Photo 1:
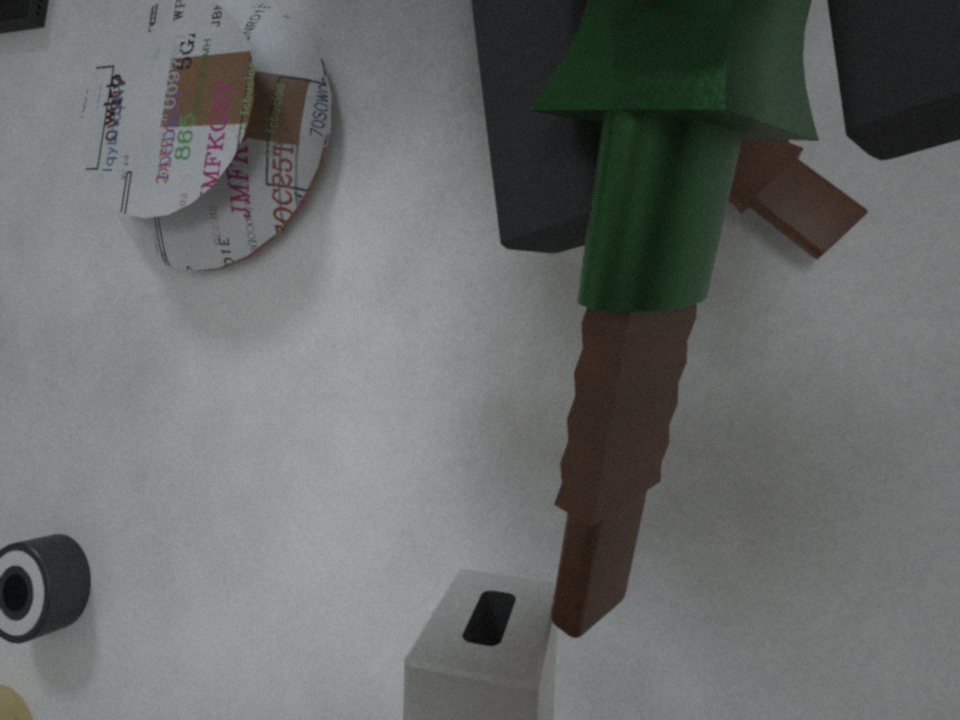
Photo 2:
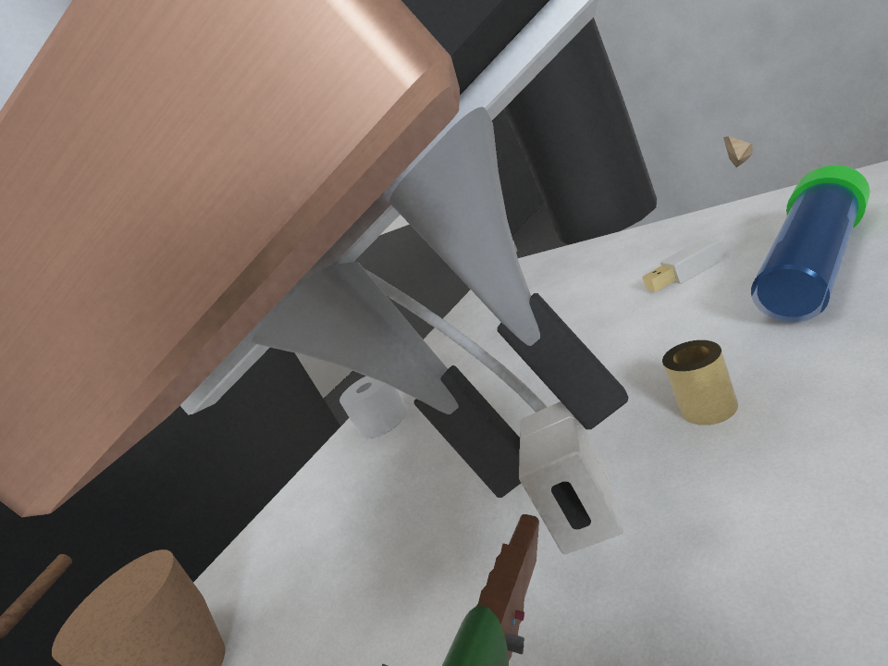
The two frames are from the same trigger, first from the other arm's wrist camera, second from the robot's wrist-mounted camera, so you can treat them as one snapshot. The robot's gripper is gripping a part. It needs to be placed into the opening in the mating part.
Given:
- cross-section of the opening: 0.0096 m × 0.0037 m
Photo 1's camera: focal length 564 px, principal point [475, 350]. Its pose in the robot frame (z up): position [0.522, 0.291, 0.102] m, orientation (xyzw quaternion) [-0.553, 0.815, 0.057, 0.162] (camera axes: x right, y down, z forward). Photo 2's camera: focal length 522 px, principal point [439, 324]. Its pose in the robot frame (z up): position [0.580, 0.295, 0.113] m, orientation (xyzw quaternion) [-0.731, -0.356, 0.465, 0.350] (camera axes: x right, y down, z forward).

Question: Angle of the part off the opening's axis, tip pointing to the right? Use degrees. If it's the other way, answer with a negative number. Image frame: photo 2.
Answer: 10
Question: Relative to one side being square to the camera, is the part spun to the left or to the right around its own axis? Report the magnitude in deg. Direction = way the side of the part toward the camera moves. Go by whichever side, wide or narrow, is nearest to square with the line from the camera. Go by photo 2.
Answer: left, 14°
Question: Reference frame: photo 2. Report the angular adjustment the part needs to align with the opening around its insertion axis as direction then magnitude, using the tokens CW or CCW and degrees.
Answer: CCW 31
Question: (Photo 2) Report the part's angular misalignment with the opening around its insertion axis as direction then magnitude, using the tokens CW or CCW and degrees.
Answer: CW 31
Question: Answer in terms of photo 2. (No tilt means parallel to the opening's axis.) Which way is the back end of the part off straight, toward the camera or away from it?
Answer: Toward the camera, by 8°.
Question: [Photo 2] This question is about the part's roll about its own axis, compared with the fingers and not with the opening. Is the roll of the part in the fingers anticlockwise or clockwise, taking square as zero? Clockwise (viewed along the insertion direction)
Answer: clockwise
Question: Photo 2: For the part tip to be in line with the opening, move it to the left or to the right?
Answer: right
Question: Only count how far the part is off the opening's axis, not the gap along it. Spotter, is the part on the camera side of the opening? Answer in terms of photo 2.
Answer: No
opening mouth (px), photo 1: [490, 615]
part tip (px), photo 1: [588, 608]
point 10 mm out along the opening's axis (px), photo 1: [493, 517]
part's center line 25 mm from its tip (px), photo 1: [633, 368]
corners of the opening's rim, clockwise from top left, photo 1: [483, 588], [517, 594], [499, 648], [459, 640]
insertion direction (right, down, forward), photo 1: [-0.03, 0.99, 0.10]
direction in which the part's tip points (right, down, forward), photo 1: [-0.09, 0.95, 0.31]
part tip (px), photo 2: [528, 538]
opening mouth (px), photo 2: [571, 505]
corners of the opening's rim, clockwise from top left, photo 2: [548, 487], [568, 479], [593, 524], [573, 531]
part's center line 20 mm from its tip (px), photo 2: [502, 609]
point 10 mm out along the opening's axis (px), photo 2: [576, 543]
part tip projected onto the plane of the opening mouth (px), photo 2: [528, 533]
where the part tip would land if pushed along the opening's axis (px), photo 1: [588, 619]
